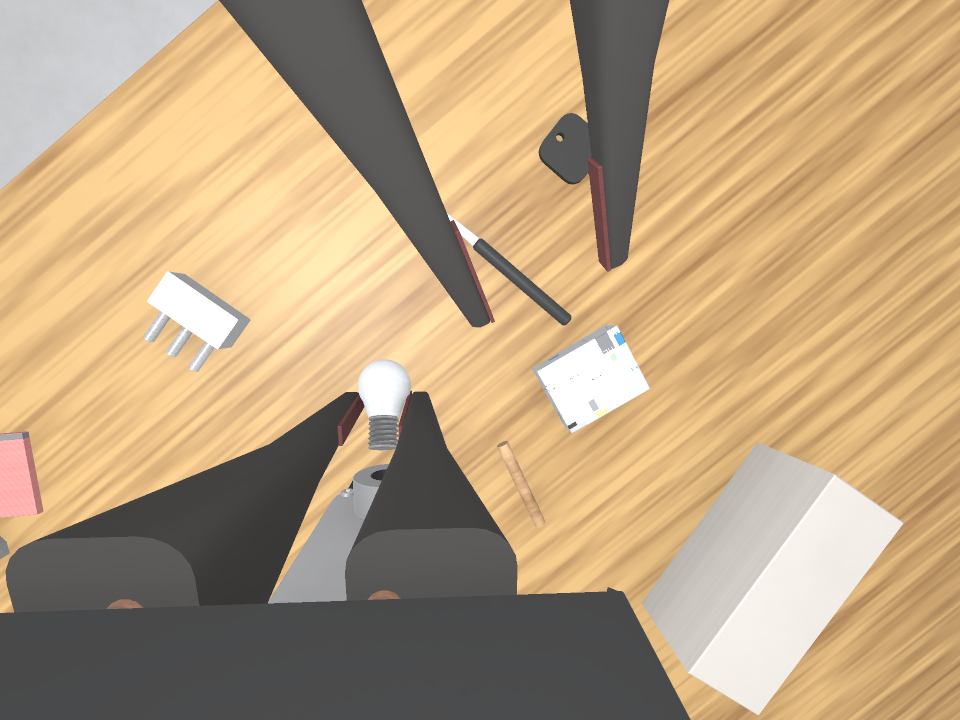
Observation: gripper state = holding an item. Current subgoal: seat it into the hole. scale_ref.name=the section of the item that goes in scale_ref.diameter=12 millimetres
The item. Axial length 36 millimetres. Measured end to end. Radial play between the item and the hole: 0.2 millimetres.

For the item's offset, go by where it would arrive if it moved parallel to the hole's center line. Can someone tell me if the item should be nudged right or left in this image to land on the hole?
It should be nudged right.

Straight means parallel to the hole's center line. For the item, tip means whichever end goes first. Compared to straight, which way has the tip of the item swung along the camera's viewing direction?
Toward the camera

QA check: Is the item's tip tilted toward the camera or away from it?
The tip is tilted 24.3° toward the camera.

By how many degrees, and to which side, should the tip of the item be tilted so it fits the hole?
2.6° to the right

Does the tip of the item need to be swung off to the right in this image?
Yes.
